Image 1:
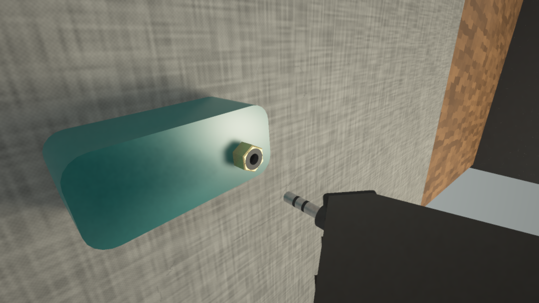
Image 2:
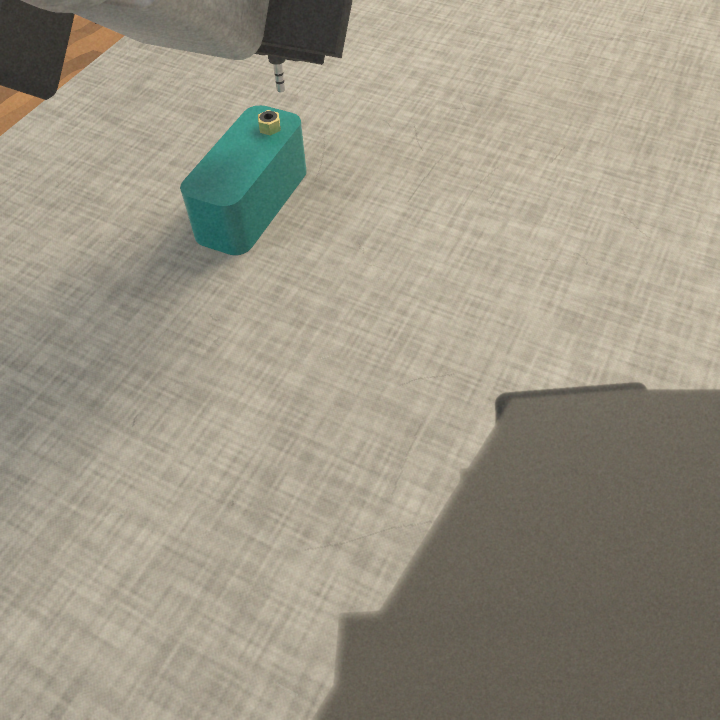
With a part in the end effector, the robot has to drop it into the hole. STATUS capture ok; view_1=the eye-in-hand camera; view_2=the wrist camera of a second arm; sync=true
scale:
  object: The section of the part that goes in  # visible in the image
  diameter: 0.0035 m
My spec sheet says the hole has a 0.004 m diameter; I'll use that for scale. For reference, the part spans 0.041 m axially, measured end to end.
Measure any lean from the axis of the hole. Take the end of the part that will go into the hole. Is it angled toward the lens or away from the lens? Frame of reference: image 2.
Away from the lens

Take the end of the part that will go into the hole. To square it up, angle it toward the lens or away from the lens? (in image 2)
Toward the lens

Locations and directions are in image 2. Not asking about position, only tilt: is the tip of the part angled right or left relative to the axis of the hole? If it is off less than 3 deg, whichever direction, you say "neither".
neither

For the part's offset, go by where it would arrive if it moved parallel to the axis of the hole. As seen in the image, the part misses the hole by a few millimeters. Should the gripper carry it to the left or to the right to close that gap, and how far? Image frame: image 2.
To the left, 6.7 mm

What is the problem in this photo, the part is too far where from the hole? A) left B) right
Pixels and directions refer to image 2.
B

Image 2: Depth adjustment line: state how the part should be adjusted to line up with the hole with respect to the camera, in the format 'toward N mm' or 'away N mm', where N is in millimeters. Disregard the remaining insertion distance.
away 4.9 mm

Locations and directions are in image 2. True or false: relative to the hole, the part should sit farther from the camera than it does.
True
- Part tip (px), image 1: [286, 195]
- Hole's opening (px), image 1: [254, 159]
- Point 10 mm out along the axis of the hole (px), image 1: [275, 167]
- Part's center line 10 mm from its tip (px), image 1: [311, 209]
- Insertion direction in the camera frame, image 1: [-0.71, -0.25, 0.66]
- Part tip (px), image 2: [281, 90]
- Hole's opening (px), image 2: [268, 116]
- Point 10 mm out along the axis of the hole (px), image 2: [265, 95]
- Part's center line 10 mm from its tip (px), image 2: [278, 68]
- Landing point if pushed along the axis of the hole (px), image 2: [285, 121]
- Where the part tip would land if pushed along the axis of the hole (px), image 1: [255, 181]

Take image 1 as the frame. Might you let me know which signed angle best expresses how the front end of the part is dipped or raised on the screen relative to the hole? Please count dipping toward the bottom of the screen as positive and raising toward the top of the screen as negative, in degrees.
-2.3°

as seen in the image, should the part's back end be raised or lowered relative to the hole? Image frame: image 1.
it should be raised.
